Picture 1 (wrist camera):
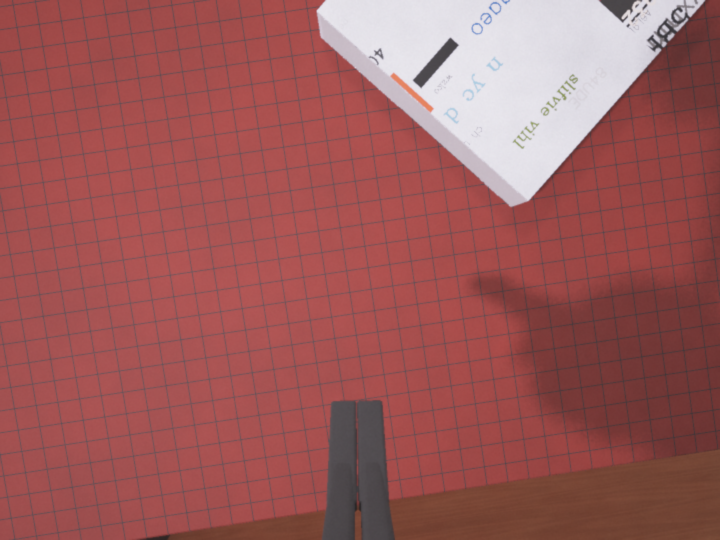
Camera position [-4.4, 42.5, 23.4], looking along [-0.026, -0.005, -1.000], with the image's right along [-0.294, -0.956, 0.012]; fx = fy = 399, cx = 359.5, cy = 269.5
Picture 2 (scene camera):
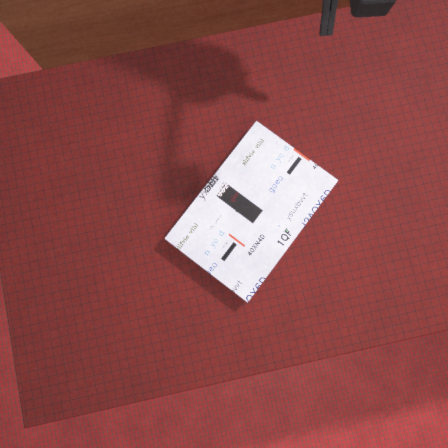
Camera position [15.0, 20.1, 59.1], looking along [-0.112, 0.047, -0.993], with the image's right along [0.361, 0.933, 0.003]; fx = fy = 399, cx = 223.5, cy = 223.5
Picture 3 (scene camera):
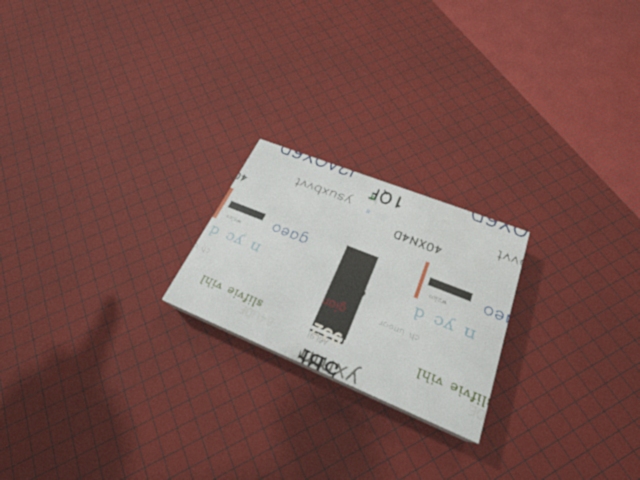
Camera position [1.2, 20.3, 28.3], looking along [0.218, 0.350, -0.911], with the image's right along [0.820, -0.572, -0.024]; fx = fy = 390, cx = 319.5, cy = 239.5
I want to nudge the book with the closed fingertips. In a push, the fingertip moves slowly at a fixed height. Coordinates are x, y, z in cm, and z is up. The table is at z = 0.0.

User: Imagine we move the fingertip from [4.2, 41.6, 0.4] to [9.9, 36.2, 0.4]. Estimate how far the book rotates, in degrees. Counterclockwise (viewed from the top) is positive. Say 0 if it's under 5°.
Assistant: -14
